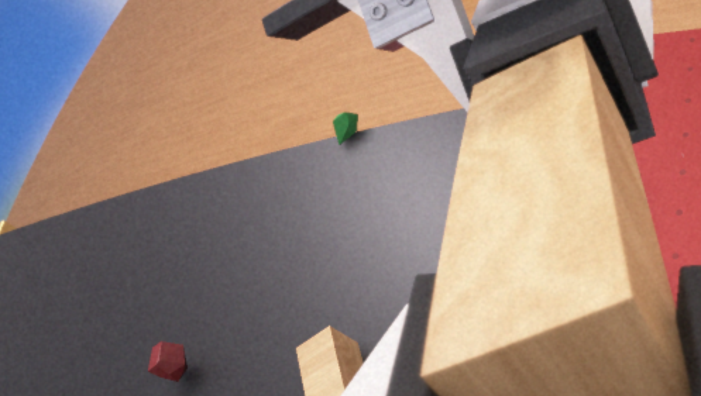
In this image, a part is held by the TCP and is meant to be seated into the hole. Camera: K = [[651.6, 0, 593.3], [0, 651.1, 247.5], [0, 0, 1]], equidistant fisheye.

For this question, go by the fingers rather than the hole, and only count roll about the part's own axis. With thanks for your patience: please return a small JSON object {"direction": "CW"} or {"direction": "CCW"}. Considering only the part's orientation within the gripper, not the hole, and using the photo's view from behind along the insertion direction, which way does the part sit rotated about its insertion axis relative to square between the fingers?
{"direction": "CCW"}
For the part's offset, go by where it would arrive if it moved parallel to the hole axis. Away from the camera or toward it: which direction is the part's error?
Away from the camera.
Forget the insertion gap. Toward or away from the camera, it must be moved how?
Toward the camera
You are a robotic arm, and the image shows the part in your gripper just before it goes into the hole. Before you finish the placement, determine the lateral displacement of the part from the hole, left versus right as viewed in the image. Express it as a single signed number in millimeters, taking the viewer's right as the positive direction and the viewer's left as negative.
-2.2 mm
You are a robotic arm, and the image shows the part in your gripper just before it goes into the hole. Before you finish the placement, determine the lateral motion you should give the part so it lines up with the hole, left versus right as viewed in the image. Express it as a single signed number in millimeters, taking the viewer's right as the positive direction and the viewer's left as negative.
+2.2 mm
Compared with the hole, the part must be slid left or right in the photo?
Right
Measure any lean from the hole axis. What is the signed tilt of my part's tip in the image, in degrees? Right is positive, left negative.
-2°
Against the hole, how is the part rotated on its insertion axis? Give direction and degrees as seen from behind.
Anticlockwise 2°
